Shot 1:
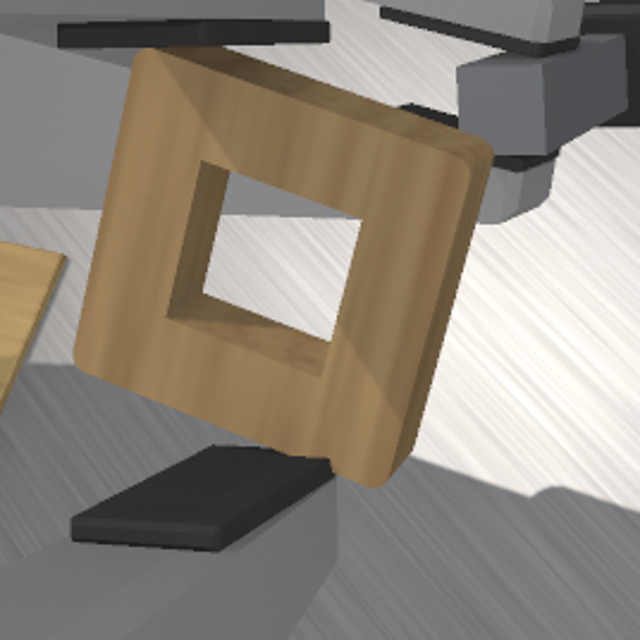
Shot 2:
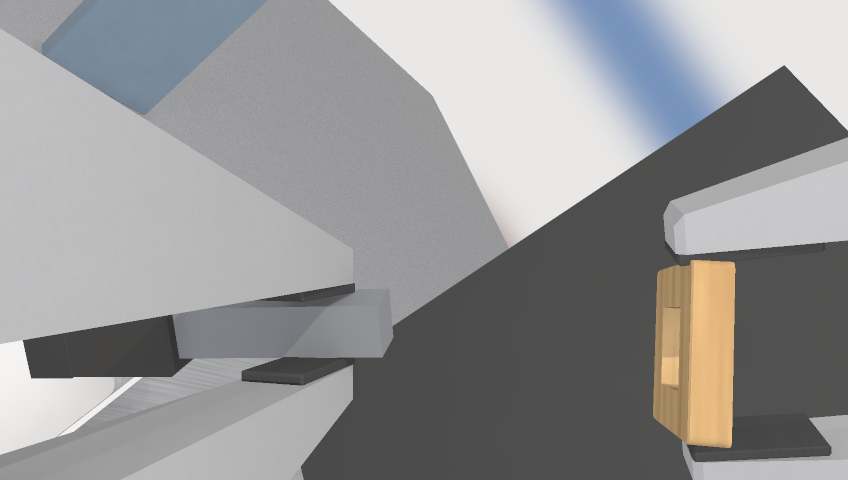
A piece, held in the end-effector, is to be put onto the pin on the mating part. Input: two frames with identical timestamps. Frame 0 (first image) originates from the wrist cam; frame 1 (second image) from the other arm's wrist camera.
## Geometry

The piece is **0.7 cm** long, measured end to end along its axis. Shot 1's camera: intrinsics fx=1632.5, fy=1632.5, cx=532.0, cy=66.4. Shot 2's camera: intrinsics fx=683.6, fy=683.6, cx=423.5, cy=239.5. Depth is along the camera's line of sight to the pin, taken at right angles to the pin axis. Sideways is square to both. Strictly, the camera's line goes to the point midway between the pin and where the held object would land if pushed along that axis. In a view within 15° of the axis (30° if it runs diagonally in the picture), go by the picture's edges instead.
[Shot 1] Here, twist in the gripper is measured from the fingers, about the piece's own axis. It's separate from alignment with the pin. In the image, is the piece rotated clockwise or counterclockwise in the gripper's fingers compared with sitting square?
clockwise
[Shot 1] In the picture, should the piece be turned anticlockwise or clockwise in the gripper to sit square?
anticlockwise
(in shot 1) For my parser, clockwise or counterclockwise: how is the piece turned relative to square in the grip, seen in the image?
clockwise
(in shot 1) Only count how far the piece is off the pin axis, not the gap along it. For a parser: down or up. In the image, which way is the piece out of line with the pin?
down
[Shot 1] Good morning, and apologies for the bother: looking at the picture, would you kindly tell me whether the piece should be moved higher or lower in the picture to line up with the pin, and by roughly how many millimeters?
Higher, by 3.6 mm
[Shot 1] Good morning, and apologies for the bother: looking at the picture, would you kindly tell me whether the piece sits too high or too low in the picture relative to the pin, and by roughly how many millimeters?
Too low, by 3.6 mm
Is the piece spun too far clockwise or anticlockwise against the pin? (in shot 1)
clockwise
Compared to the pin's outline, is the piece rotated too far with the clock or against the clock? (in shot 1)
with
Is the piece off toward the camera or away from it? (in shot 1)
away
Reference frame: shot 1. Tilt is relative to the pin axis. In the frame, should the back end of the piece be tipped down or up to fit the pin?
up
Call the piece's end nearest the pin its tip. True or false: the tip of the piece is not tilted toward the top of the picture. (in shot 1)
False
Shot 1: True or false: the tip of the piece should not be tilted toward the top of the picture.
True
